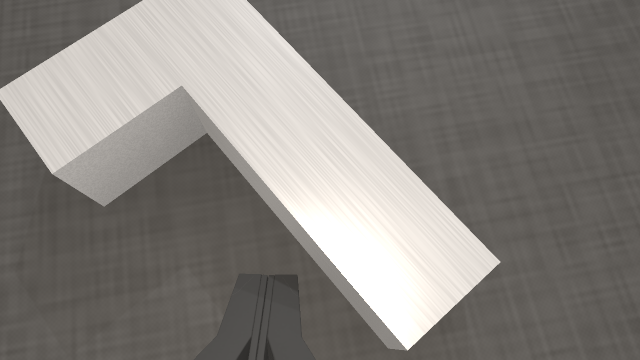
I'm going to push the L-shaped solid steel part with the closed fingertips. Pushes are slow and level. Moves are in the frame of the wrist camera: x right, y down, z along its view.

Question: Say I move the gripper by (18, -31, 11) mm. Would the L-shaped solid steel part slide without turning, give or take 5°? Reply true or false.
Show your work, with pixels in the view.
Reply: The push goes from (269, 295) to (334, 179).
In the view, it goes mostly up.
The center of mass is at (248, 140). Projected to the push's height, it's at (251, 147).
The push's line passes right of the center of mass.
Pushing up, right of the center of mass, turns it counterclockwise.
Answer: false

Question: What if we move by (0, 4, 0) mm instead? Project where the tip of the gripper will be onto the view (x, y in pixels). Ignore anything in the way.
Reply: (269, 312)

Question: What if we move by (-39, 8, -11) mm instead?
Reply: (105, 339)
